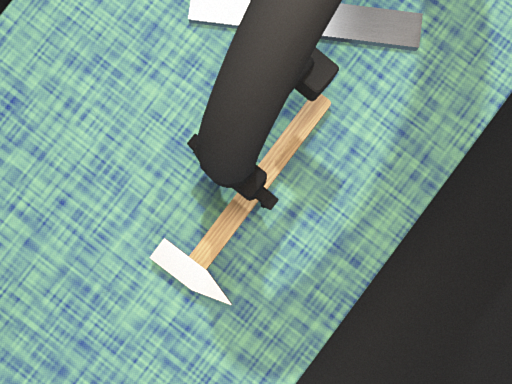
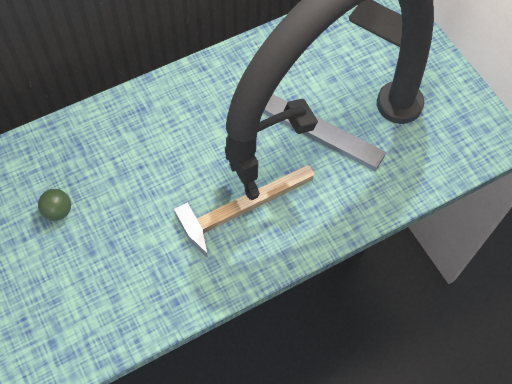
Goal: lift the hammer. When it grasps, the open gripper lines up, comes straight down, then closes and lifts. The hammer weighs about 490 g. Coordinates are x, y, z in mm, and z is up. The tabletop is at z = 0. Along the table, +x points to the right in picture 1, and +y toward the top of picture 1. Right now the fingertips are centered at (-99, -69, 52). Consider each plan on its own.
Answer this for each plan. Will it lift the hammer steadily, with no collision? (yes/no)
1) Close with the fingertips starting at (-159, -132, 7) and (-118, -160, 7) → yes
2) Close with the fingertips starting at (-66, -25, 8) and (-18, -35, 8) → no
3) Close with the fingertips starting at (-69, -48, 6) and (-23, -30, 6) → no
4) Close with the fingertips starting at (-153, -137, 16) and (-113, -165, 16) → yes
